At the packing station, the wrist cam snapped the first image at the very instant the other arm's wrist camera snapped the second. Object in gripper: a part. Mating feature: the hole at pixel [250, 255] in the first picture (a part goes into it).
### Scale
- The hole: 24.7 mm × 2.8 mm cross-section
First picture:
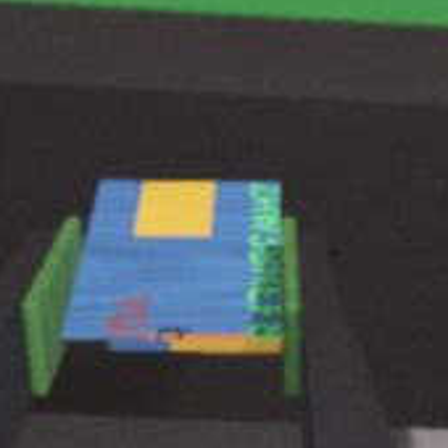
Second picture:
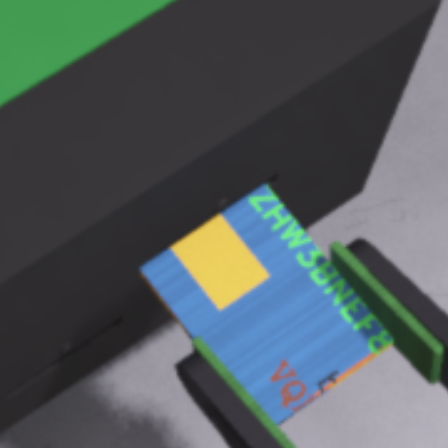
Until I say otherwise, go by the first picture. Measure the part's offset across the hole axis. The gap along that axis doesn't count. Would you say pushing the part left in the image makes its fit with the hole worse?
Yes
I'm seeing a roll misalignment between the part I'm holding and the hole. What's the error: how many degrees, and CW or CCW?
3° CCW
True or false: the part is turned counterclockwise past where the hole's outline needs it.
True
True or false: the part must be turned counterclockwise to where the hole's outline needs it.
False
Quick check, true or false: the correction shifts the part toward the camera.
False
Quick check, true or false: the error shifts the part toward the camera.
True
